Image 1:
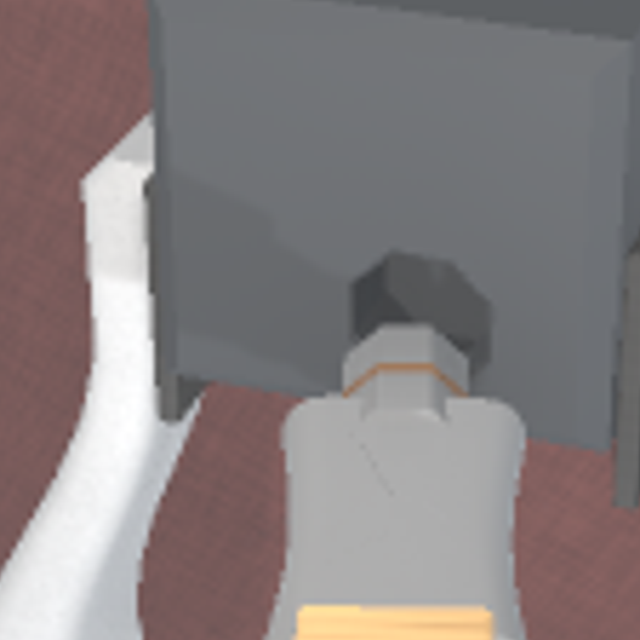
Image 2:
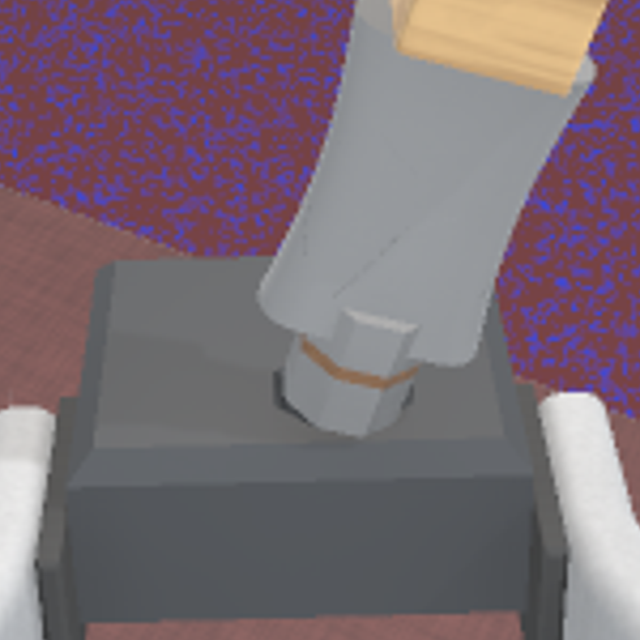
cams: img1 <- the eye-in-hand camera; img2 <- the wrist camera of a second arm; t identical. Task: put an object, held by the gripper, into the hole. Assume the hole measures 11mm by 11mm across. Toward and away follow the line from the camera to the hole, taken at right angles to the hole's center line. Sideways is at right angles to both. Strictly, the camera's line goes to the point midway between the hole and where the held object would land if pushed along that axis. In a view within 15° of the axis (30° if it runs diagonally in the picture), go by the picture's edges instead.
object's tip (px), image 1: (406, 374)
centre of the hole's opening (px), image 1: (419, 323)
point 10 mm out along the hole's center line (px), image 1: (377, 386)
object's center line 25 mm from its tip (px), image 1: (398, 582)
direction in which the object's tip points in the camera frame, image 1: [0.03, -0.56, 0.83]
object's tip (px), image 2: (338, 397)
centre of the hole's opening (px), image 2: (343, 386)
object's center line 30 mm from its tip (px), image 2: (456, 90)
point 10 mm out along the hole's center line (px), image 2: (342, 285)
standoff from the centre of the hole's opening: 1.6 mm
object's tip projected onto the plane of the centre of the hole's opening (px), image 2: (338, 413)
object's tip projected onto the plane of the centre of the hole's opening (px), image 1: (412, 365)

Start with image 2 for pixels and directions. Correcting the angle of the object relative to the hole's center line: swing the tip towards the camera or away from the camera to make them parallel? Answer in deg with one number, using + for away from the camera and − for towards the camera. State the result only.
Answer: -4

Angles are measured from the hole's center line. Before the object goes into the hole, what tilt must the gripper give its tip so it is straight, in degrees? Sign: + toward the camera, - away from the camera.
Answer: +4°

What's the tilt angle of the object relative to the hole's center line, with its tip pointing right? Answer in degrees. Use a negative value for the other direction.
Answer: -17

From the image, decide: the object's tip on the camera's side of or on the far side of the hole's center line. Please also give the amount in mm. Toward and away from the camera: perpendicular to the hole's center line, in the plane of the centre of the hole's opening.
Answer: camera's side, 3.9 mm
